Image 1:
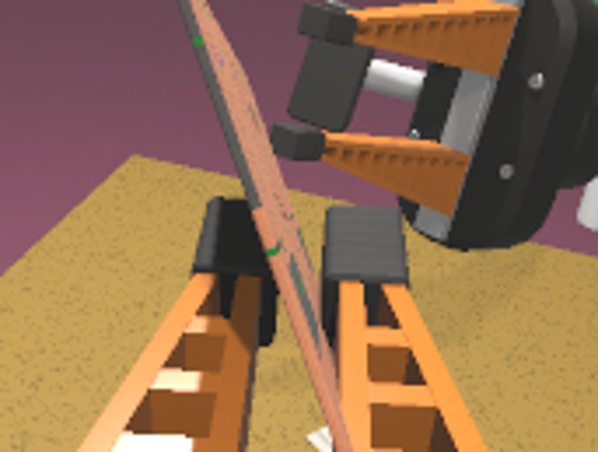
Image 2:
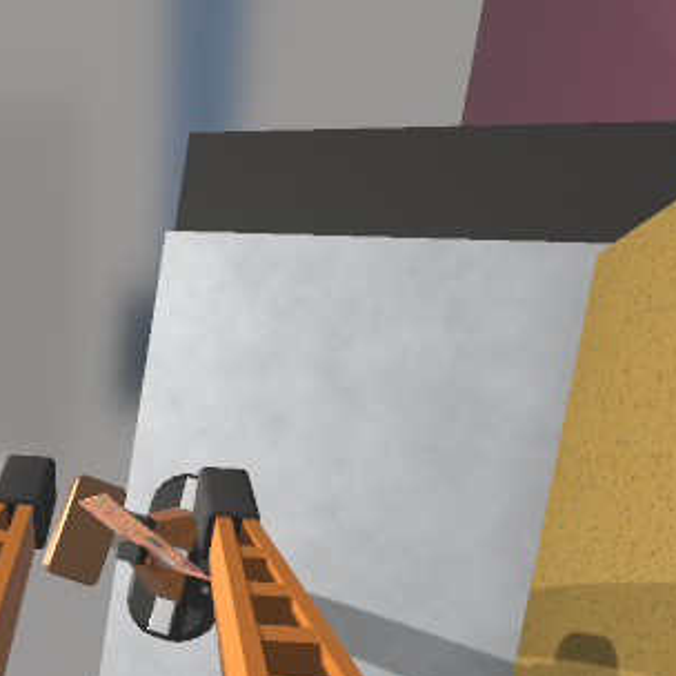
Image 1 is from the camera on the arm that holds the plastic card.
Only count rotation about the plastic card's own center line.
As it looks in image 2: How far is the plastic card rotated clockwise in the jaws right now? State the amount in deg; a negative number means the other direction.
23
